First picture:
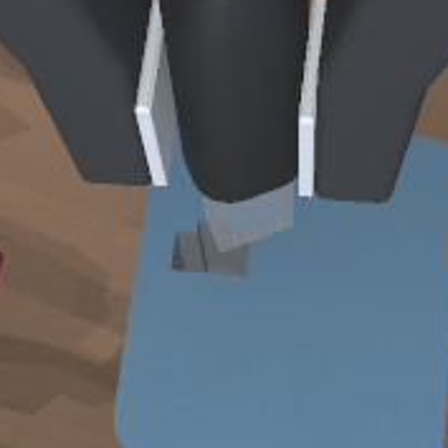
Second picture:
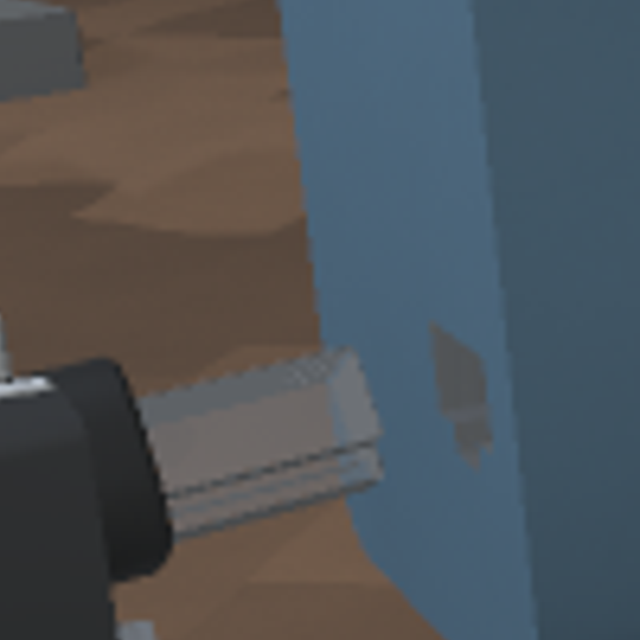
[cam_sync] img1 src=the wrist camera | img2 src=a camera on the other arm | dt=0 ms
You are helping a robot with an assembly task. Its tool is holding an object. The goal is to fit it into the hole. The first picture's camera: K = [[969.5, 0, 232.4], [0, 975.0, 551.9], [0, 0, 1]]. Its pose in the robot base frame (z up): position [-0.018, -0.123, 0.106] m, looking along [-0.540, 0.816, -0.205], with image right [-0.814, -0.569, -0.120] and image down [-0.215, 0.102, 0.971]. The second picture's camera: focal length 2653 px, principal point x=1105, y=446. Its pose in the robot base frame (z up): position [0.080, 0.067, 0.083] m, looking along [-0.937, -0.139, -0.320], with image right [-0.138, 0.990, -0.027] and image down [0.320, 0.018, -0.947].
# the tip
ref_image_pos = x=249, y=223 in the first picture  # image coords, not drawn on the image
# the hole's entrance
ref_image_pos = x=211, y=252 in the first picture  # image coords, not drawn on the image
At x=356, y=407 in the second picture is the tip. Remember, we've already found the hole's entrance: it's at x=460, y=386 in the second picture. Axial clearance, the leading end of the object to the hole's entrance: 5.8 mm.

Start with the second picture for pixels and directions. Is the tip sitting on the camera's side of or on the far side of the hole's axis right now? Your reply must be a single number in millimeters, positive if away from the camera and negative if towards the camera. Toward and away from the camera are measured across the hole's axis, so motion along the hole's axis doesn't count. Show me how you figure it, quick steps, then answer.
The second picture: tip at x=356, y=407, hole at x=460, y=386
The first picture: tip at x=249, y=223, hole at x=211, y=252
Let g be the gap along the axis, d the offset away from the second picture's camera, and s the offset downward in the second picture
s ≈ 0.2 mm
In the second picture it looks 7.3 mm out along the axis: 0.96 g + 0.27 d = 7.3
In the first picture it looks 6.4 mm across the axis (right is positive): 1.0 d - 0.02 s = 6.4
Solving: g = 5.8 mm, d = 6.4 mm
So: 6.4
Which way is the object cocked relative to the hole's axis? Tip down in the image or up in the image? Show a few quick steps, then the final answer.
Tip at x=356, y=407
10 mm back along its center line: x=213, y=444
If it were straight, that would be at x=211, y=433
The difference has a component of 11.2 px down in the image
At about 14.63 px/mm, that's 11.2 / 14.63 = 0.8 mm
Its rear end leans asin(0.8 / 10) = 5° that way, so its tip points up in the image
So: up
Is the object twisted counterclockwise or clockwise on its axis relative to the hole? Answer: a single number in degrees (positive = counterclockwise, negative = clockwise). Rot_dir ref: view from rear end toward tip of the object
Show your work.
Across its tip, its midline runs from x=337, y=348 to x=375, y=466
Matched to the hole, that would run from x=344, y=348 to x=368, y=465
So it's rolled about 28° counterclockwise
So: 28
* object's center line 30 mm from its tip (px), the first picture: x=238, y=70
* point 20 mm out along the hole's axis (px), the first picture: x=198, y=176
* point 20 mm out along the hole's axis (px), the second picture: x=163, y=439
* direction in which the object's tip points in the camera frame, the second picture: [0.85, -0.26, 0.45]
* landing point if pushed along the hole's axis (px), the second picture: x=437, y=393
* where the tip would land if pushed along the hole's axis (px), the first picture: x=250, y=243
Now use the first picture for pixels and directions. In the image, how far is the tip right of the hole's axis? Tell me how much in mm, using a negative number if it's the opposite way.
6.3
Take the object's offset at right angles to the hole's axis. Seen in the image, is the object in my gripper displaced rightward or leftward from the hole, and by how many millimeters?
Rightward, 6.3 mm
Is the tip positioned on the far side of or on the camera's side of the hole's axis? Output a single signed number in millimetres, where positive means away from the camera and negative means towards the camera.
0.5
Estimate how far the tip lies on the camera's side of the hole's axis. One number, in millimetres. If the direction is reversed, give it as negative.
-0.5
